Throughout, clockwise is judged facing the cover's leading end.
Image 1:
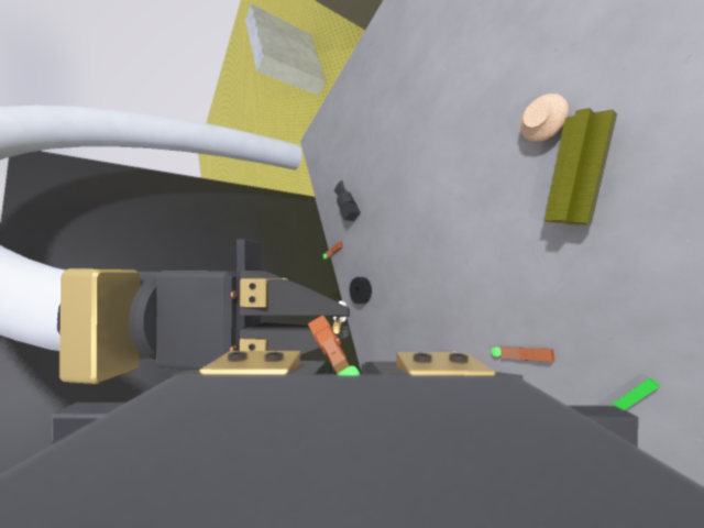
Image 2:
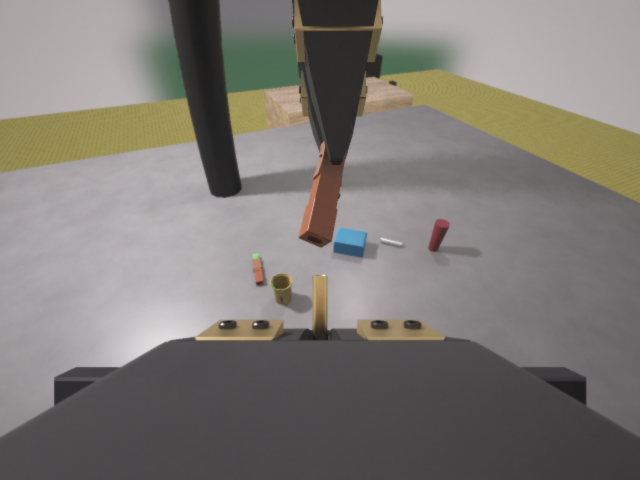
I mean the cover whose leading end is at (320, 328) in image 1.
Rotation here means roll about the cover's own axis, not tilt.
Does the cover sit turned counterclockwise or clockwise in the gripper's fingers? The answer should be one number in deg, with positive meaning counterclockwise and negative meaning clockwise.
-27
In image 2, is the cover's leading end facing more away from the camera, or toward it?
Toward
